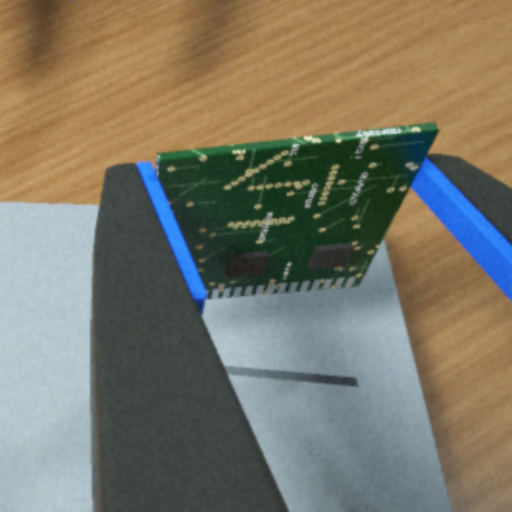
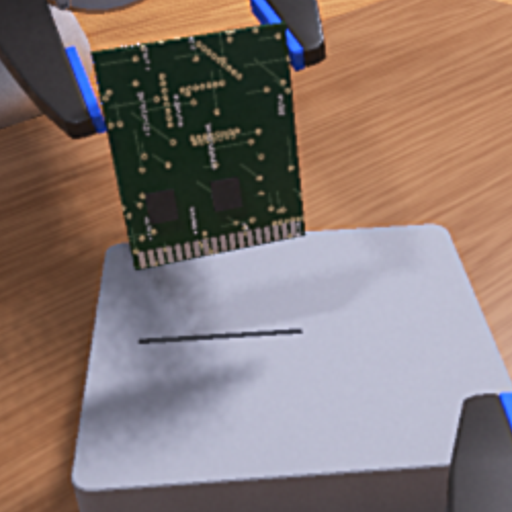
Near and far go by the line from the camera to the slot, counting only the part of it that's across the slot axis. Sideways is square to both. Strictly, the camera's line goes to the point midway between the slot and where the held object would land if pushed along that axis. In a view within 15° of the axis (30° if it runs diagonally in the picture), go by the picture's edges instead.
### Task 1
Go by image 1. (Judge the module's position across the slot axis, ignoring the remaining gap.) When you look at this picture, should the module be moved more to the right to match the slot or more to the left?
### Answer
right

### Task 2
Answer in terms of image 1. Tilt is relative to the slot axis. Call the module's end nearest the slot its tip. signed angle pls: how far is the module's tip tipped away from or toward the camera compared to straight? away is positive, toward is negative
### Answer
+9.1°

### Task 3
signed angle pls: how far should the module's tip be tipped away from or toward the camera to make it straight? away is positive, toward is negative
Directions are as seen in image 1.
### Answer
-9.1°

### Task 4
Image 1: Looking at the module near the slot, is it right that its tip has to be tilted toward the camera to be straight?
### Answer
Yes

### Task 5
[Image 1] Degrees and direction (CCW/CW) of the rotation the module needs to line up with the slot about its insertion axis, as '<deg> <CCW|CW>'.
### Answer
12.5 CW

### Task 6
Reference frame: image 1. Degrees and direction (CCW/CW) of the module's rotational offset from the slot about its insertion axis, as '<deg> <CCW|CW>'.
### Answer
12.5 CCW

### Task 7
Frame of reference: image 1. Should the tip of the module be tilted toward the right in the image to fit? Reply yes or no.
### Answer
yes

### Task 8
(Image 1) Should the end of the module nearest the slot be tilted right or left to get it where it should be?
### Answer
right

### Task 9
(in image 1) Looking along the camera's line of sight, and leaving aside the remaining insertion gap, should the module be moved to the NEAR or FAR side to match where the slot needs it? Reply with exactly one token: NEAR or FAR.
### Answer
NEAR

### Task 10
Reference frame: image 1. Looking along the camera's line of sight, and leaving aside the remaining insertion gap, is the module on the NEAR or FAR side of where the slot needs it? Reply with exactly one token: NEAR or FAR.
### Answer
FAR

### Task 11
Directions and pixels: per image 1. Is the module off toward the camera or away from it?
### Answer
away
